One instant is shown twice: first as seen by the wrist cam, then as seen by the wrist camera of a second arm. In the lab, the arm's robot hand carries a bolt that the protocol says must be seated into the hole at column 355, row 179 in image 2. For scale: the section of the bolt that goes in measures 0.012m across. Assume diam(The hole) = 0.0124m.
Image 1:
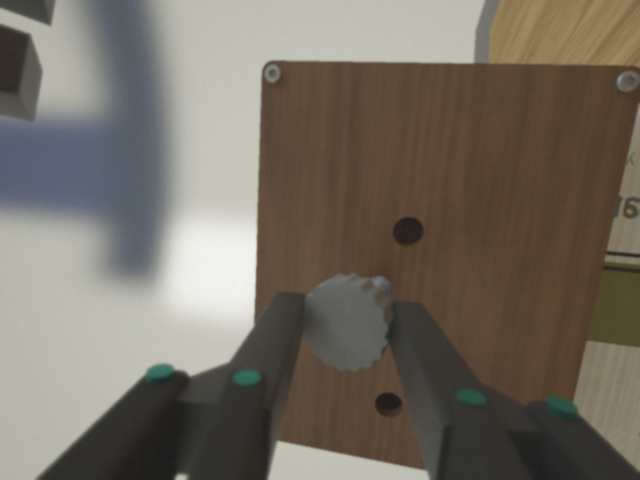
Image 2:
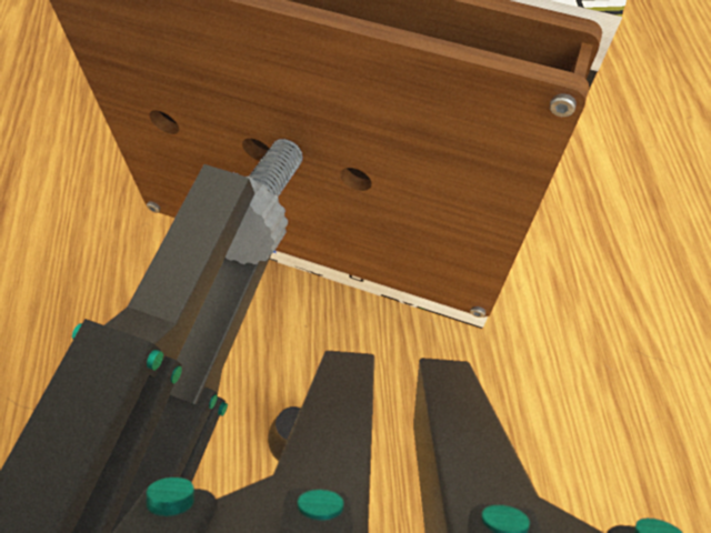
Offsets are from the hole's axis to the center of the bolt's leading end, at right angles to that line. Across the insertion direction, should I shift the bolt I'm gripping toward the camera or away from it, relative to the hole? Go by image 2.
I should shift it away from the camera.
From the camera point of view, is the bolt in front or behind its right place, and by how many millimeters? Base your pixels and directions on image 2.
In front, 1.0 mm
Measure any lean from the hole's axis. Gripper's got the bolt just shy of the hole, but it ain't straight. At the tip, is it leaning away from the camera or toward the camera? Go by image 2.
Away
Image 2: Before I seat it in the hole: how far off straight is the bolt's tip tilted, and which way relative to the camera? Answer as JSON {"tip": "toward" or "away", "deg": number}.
{"tip": "away", "deg": 12.4}
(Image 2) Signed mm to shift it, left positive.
-25.8 mm
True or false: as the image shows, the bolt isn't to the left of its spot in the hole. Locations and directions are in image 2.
False
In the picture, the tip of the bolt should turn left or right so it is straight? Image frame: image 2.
left
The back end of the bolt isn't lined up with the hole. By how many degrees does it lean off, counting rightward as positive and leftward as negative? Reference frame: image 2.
-4.2°
